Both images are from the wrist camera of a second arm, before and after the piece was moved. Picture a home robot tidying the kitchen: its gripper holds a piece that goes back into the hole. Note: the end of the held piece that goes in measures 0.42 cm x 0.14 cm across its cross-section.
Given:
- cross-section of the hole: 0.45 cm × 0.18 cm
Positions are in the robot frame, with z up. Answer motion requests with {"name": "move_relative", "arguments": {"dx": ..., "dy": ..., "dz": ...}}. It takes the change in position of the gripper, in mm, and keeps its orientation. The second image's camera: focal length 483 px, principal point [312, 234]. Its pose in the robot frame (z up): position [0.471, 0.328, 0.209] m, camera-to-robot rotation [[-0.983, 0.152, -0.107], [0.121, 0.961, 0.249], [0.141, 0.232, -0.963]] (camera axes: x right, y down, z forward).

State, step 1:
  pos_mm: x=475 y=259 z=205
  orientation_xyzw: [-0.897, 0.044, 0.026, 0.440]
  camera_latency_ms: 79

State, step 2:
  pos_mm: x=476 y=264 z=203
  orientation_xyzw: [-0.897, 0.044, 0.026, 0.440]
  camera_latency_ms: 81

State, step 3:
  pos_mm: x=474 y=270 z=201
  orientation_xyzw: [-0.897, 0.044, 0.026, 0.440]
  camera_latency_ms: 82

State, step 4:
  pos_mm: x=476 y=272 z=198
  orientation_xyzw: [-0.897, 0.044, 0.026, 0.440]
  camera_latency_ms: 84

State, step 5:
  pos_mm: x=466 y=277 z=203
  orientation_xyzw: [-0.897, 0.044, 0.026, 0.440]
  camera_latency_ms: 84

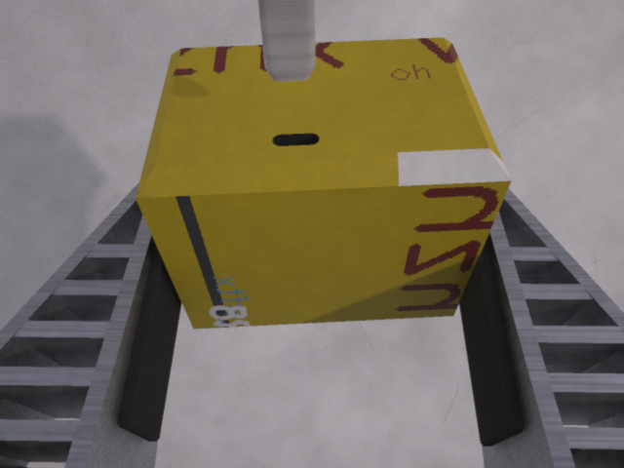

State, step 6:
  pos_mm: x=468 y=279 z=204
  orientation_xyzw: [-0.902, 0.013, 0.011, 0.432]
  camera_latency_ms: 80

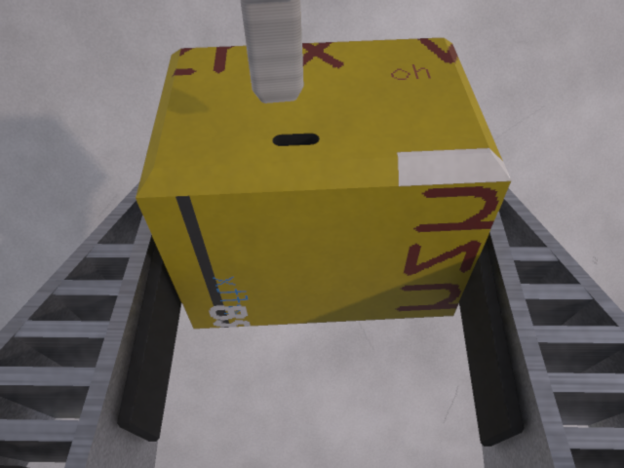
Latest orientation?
[-0.902, 0.013, 0.011, 0.432]
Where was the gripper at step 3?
x=474 y=270 z=201
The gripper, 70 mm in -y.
{"name": "move_relative", "arguments": {"dx": 0, "dy": -70, "dz": 0}}
